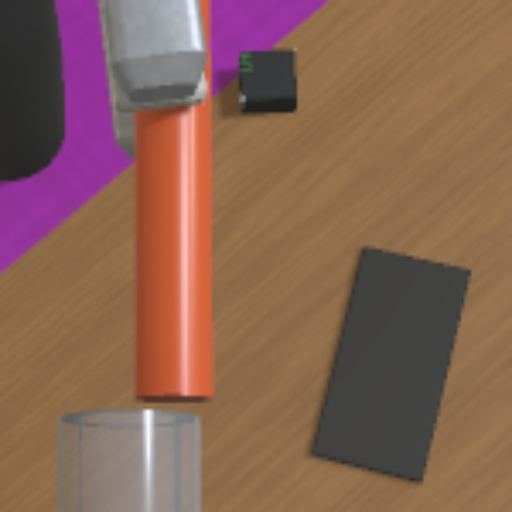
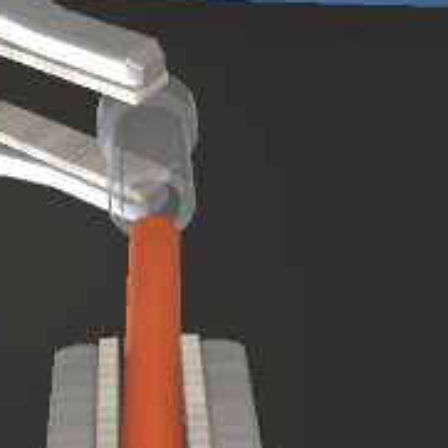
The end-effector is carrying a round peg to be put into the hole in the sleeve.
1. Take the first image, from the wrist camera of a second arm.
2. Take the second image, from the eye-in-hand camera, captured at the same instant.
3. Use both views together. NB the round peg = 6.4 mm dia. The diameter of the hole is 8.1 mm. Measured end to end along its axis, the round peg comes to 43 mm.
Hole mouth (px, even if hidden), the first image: [128, 419]
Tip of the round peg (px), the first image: [173, 399]
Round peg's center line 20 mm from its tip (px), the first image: [173, 161]
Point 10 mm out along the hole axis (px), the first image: [128, 298]
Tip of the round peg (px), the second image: [154, 235]
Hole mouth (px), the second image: [151, 205]
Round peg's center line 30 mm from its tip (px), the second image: [152, 415]
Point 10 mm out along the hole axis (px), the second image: [154, 255]
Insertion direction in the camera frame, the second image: [-0.01, -0.58, 0.82]
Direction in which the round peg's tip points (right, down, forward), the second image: [0.03, -0.58, 0.81]
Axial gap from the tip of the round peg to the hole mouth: 1.7 mm
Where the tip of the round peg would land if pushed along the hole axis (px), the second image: [153, 227]
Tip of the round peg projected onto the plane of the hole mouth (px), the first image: [173, 419]

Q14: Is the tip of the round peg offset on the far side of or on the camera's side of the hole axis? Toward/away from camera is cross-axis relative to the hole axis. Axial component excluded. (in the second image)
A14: Far side

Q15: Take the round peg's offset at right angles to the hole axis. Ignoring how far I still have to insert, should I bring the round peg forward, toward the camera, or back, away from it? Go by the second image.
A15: I should bring it forward.

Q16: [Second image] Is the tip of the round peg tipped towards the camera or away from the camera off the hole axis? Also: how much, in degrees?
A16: 0°

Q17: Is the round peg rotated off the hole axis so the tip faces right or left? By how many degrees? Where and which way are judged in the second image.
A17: Right, 2°

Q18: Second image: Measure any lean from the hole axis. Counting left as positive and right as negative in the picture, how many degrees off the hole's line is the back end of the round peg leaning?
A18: 2°
